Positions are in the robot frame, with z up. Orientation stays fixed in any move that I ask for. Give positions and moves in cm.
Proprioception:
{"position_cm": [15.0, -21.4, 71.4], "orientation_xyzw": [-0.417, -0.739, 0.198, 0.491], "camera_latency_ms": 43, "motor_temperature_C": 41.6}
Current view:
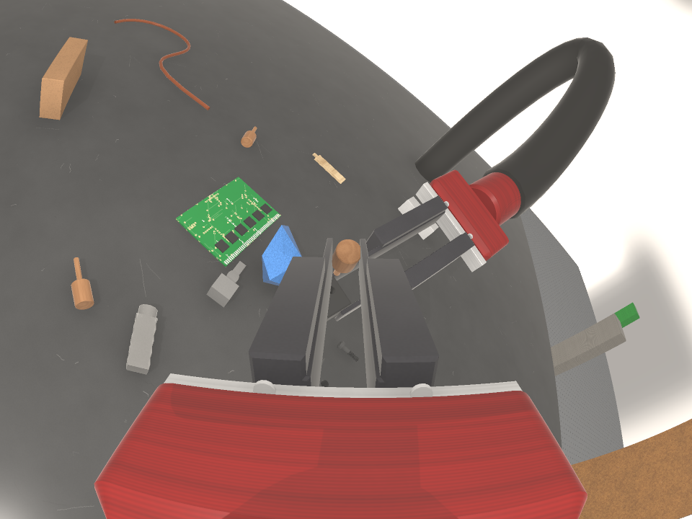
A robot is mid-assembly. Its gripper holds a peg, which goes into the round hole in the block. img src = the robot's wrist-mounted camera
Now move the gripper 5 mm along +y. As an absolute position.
[15.0, -20.9, 71.4]
